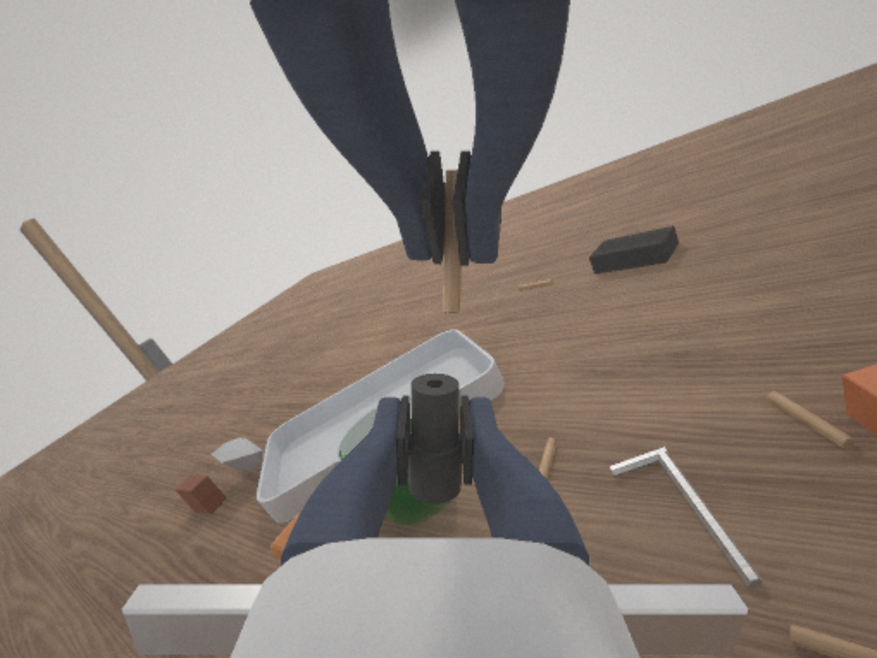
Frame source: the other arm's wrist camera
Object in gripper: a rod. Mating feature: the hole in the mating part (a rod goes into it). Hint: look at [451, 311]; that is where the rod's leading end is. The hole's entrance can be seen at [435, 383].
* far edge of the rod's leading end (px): [451, 308]
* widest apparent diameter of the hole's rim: 17 px
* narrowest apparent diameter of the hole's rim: 8 px
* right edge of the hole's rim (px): [443, 383]
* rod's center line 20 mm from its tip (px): [453, 243]
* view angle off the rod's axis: 72°
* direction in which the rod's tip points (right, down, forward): [-0.01, 0.93, 0.37]
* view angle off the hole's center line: 63°
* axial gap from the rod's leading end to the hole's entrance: 22.4 mm
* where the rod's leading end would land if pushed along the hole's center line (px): [450, 378]
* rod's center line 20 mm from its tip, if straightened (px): [452, 243]

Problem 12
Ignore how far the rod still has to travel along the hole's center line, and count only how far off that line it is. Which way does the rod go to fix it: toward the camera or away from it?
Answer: Toward the camera, 3.7 mm.

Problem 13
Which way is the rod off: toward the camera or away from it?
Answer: Away from the camera, 3.7 mm.
